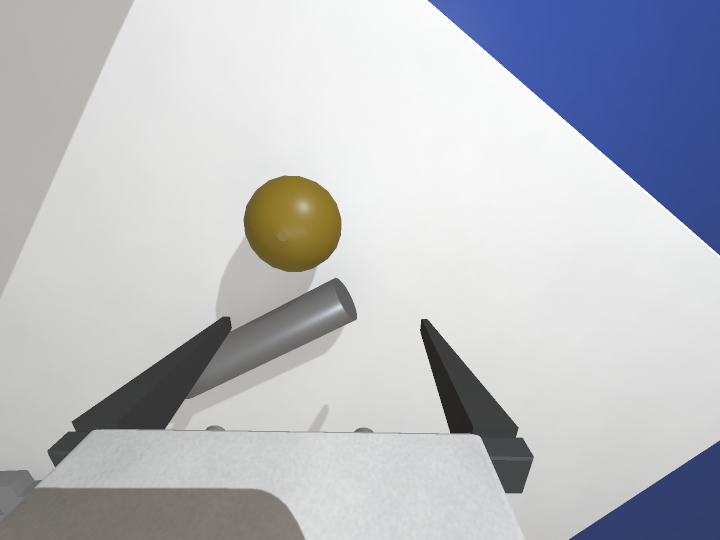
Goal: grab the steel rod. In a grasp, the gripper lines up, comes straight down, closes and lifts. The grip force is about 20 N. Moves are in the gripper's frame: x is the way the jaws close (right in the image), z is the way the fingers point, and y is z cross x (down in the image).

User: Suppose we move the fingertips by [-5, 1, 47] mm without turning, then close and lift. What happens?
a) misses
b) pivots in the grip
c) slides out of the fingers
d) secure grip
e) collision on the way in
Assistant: c

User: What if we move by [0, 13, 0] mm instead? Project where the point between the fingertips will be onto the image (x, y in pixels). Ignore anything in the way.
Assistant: [326, 347]

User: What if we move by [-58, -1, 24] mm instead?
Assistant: [225, 298]

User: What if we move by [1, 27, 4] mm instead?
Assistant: [329, 365]

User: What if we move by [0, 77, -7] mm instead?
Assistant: [328, 454]
